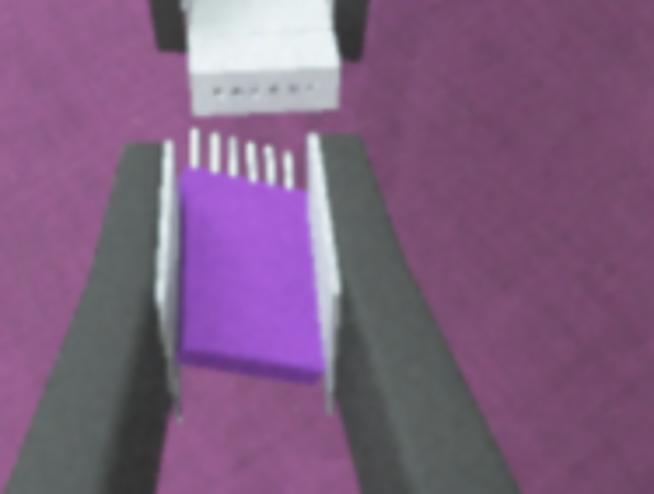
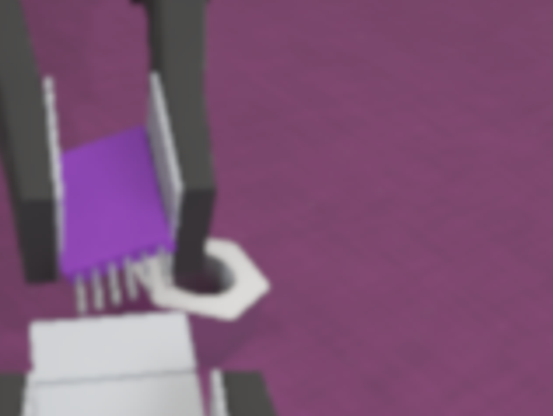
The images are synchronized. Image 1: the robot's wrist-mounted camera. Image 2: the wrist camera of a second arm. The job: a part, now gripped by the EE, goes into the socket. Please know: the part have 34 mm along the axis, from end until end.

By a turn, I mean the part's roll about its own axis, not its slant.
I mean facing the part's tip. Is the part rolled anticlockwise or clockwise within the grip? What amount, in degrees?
22° anticlockwise

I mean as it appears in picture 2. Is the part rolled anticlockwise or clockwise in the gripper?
anticlockwise

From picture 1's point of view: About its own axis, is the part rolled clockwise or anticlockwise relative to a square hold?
clockwise
